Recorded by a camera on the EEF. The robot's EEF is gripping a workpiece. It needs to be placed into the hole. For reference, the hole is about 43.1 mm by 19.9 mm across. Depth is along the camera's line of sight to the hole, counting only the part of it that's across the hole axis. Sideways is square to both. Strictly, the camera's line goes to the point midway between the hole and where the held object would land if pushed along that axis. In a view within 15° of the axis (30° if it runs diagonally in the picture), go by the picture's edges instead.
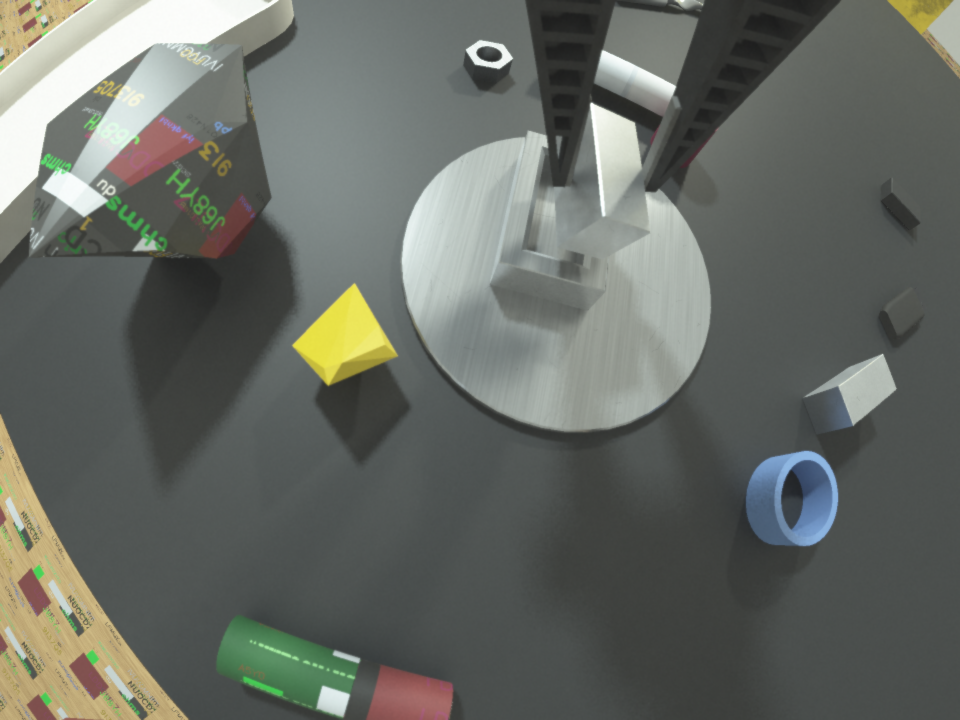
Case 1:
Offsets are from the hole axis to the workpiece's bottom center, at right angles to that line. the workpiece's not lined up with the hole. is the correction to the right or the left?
to the left
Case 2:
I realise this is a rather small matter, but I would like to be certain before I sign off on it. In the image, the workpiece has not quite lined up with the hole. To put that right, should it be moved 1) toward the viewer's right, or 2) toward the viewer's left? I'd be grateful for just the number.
2
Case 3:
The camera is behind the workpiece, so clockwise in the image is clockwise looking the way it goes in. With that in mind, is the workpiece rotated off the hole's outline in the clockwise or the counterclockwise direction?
It's rotated off in the counterclockwise direction.
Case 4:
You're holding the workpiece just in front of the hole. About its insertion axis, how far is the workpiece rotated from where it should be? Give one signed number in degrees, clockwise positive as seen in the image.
-11.8°
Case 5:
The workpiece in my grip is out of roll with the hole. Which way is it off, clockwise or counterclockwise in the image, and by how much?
Counterclockwise, by 11.8°.
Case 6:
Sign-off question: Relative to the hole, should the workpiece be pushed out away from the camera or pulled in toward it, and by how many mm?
Out away from the camera, 4.0 mm
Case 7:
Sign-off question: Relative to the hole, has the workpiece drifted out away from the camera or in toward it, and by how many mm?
In toward the camera, 4.0 mm
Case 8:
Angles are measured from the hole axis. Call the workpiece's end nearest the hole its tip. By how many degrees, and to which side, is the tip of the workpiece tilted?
16.8° to the left
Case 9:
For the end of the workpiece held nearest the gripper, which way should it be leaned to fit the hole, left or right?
left
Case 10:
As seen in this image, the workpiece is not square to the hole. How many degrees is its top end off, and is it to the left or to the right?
16.8 degrees, to the right
